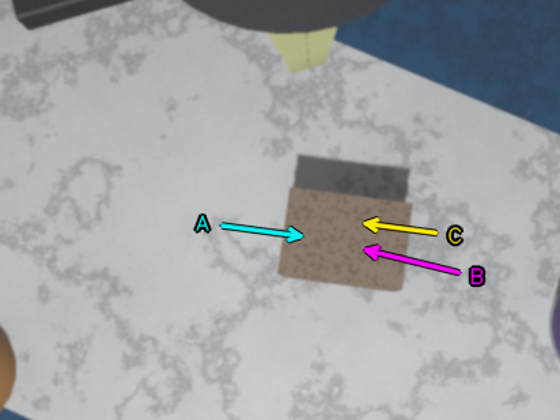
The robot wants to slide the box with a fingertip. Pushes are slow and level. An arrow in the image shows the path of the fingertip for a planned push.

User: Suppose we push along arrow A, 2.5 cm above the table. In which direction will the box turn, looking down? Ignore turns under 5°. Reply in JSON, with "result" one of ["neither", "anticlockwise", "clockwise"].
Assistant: {"result": "neither"}
